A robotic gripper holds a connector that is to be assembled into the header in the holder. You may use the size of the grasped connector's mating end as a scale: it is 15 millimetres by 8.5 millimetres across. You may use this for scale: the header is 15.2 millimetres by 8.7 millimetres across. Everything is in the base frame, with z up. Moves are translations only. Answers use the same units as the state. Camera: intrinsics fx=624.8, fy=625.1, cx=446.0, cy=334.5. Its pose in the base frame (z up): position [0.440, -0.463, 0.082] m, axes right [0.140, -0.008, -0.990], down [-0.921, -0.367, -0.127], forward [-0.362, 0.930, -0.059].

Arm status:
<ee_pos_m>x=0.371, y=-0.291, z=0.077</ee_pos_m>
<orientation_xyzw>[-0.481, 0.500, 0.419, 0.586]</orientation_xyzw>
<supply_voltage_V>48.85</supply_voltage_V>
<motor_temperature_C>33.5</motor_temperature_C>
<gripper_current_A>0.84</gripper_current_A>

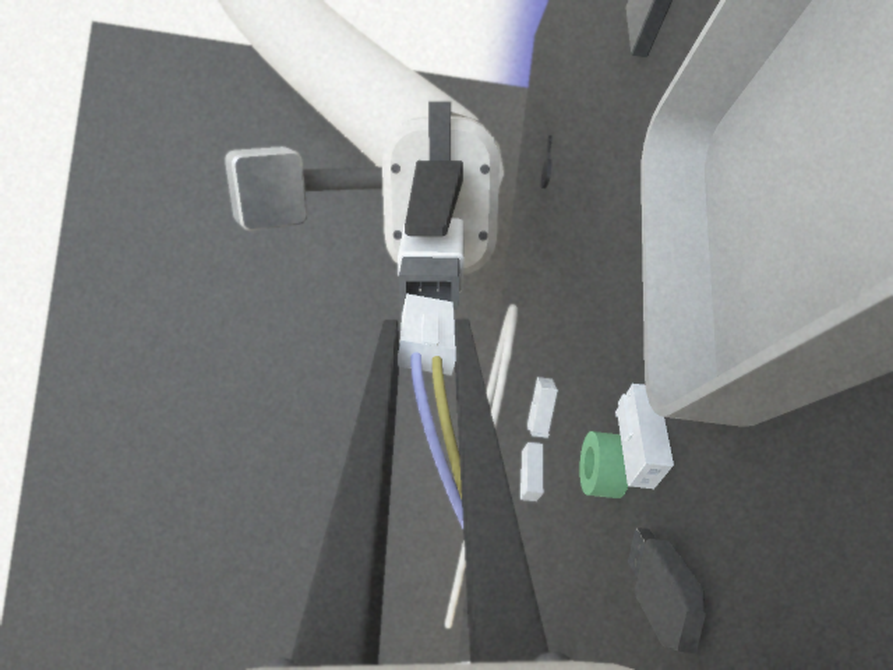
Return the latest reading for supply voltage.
48.85 V
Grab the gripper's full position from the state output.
x=0.371, y=-0.291, z=0.077
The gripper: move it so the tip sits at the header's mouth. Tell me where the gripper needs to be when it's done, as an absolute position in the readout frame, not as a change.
x=0.373, y=-0.281, z=0.077
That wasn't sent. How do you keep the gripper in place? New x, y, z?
x=0.371, y=-0.291, z=0.077
